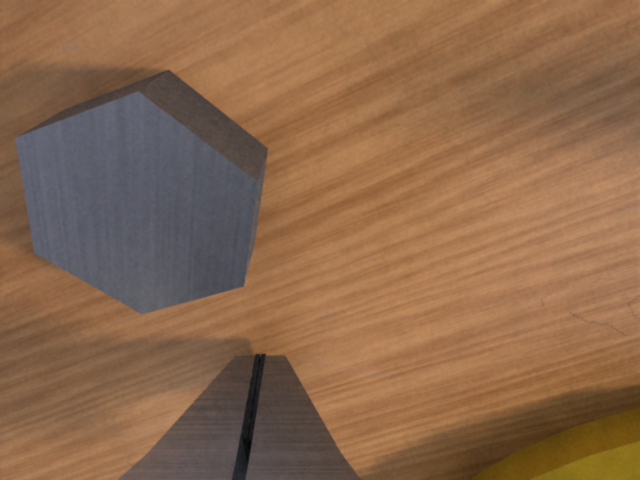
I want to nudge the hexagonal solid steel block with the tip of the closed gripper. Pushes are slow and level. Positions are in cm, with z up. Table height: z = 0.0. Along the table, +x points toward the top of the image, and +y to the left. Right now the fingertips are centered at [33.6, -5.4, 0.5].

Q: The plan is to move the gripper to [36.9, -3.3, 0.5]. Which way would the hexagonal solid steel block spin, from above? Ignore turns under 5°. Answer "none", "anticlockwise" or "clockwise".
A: clockwise

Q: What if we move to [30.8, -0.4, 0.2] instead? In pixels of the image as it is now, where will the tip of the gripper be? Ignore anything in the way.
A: [97, 435]
